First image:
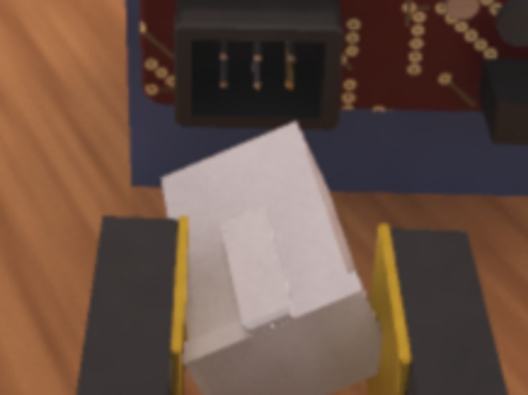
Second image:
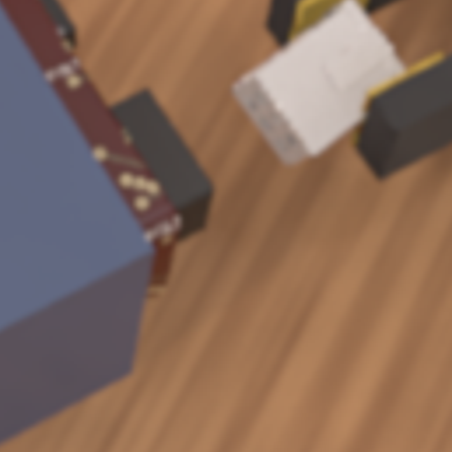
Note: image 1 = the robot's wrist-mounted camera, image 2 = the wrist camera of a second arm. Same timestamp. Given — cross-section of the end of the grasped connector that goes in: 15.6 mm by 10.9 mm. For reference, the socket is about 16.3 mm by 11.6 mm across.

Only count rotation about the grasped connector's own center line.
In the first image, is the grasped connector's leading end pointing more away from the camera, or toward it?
Away
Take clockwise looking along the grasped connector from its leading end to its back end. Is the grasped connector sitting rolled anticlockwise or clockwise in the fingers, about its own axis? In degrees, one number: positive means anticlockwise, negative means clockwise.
-23
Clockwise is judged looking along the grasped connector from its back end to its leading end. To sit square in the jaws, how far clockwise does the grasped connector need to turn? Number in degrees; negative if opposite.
23
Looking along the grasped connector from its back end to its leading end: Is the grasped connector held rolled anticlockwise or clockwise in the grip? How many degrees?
23° anticlockwise
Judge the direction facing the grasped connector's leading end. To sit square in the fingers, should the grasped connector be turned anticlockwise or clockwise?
Anticlockwise
